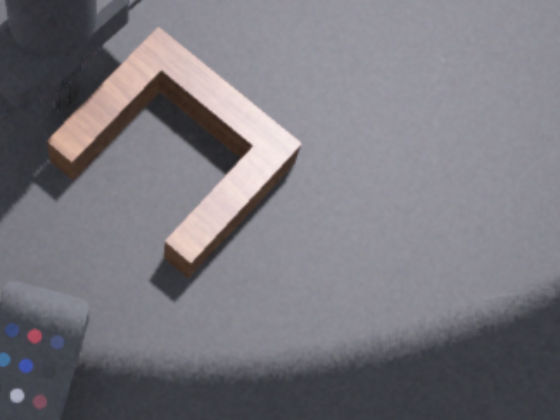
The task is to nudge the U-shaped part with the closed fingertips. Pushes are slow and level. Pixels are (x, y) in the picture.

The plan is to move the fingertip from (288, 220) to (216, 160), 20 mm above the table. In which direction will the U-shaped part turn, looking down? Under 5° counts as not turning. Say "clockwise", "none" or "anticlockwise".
none
